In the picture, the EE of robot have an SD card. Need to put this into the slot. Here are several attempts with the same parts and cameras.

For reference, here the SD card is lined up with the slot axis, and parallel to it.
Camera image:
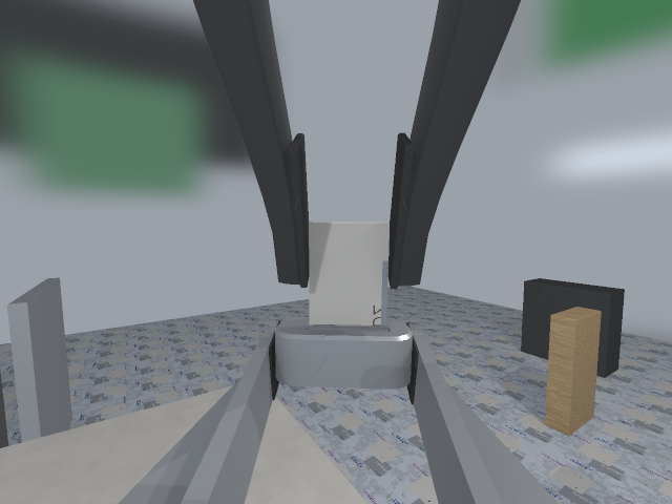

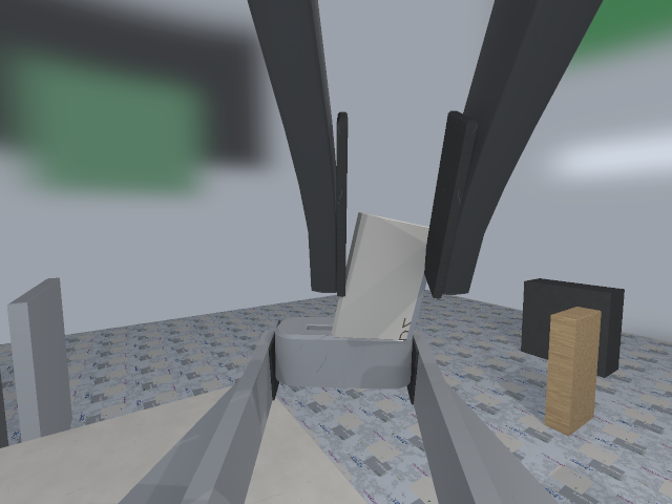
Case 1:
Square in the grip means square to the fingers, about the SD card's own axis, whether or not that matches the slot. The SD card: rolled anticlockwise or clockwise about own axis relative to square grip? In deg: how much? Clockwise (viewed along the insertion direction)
24 degrees anticlockwise
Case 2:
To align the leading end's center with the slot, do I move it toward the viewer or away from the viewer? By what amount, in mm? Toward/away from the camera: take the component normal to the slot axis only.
13.6 mm away
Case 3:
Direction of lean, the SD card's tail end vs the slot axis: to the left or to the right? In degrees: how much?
12 degrees right
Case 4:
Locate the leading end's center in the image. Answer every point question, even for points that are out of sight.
(372, 337)
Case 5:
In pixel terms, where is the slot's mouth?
(347, 327)
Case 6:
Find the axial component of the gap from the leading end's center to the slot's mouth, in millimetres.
2.8

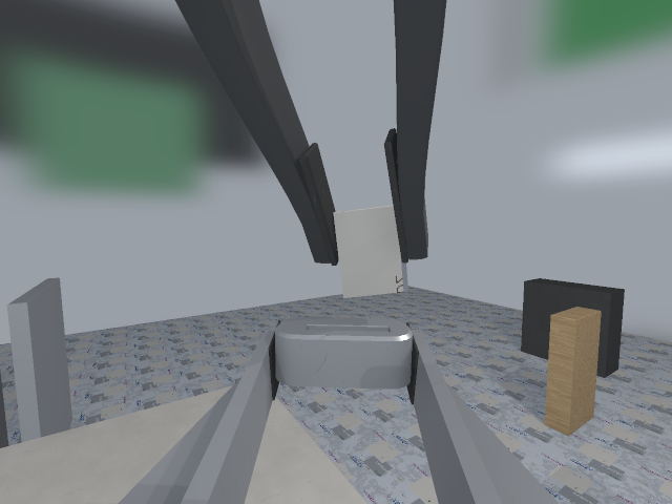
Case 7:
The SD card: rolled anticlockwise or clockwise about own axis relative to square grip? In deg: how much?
17 degrees anticlockwise
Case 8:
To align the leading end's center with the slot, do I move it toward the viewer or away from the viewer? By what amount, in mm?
20.6 mm toward
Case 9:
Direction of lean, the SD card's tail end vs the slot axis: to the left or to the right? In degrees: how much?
7 degrees left
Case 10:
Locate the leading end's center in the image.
(375, 294)
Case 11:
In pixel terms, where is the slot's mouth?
(347, 327)
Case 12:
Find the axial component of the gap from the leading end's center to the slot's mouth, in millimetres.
5.5

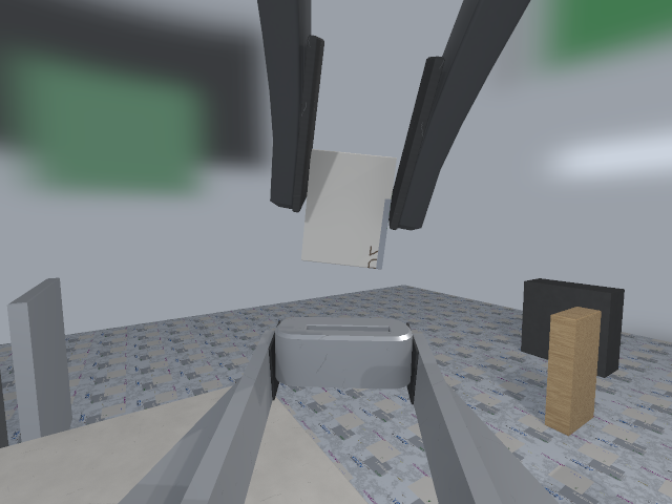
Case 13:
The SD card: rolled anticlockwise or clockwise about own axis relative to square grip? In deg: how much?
0 degrees
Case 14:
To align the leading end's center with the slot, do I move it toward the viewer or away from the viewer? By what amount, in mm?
2.5 mm away
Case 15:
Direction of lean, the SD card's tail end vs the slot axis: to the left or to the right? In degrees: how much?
6 degrees right
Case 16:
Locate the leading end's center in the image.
(341, 264)
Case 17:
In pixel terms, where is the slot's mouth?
(347, 327)
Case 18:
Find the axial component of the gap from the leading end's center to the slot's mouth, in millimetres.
20.7

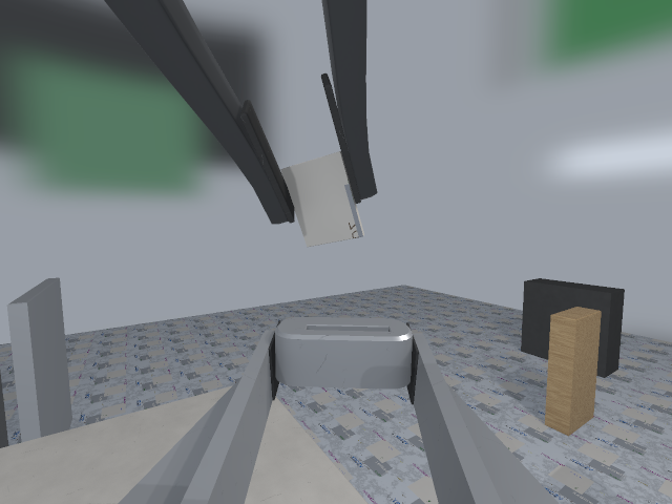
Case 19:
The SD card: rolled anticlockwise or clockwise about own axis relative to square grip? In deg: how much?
17 degrees clockwise
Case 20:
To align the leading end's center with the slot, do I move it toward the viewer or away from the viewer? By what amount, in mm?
29.1 mm toward
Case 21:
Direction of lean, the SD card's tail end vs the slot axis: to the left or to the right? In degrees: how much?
17 degrees left
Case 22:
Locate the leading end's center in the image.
(335, 241)
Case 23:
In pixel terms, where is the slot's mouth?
(347, 327)
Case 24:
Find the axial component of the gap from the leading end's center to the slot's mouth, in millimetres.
24.3

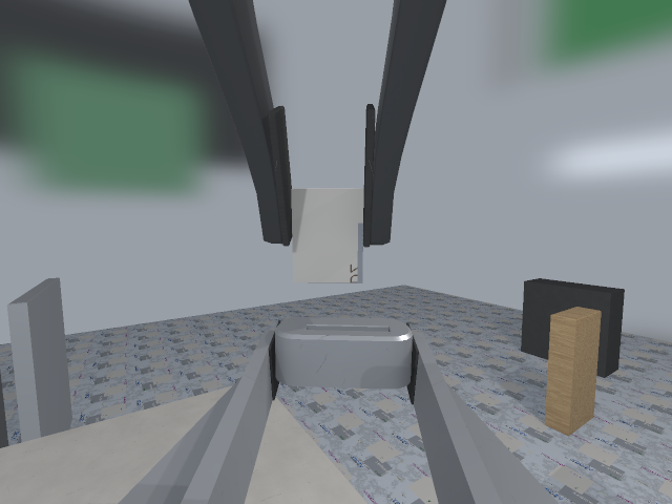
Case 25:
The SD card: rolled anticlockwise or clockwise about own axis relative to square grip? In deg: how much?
2 degrees anticlockwise
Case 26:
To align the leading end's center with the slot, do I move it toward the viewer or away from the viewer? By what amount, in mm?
12.5 mm toward
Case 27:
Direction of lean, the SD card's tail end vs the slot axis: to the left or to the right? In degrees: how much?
0 degrees
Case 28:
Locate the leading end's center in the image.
(327, 282)
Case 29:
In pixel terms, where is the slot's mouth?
(347, 327)
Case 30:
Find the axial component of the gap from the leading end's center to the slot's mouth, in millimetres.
11.7

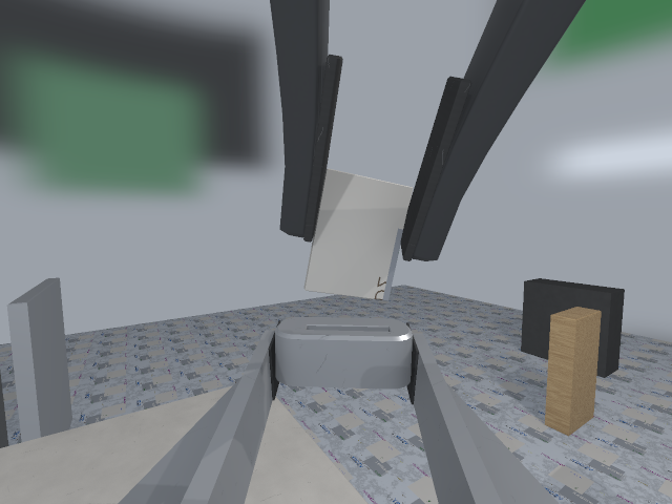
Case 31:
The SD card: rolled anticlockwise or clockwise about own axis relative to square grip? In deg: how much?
15 degrees anticlockwise
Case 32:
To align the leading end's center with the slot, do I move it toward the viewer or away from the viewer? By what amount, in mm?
11.0 mm away
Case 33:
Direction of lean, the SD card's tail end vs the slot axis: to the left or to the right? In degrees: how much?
10 degrees right
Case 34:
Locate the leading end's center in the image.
(346, 295)
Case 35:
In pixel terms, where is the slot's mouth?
(347, 327)
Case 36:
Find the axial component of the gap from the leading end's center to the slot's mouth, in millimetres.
13.6

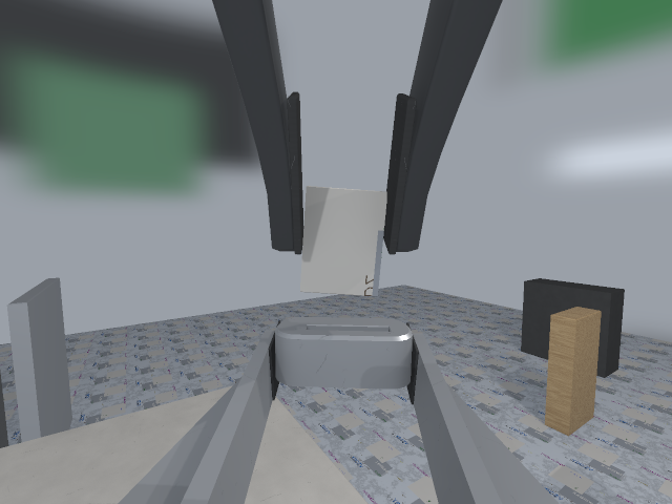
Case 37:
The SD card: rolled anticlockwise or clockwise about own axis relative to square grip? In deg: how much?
0 degrees
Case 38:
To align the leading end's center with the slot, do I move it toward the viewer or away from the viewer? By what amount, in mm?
0.1 mm toward
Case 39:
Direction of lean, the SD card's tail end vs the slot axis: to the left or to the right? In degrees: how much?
4 degrees right
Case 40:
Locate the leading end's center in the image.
(338, 293)
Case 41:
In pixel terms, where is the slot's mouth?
(347, 327)
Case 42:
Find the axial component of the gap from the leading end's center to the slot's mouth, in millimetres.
11.0
